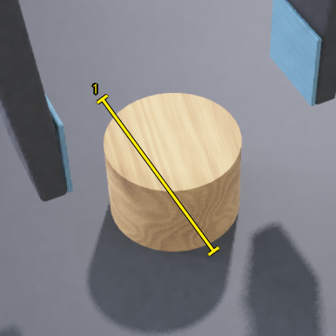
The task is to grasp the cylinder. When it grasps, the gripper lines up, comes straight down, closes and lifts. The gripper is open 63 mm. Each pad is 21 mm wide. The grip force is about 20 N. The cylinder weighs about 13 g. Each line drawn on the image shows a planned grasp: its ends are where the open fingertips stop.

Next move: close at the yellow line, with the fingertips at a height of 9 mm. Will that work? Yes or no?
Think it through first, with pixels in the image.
Open fingertips: [102, 99] and [213, 251]
Way in: clear.
The fingers overlap it by 14 mm from their tips.
Width at the pads: 34 mm
Once gripped, the pads press on it head-on.
Weight: about 13 g
Center of mass: [173, 171], 3 mm horizontally from the middle of where it's gripped
The pads can hold that.
Answer: Yes
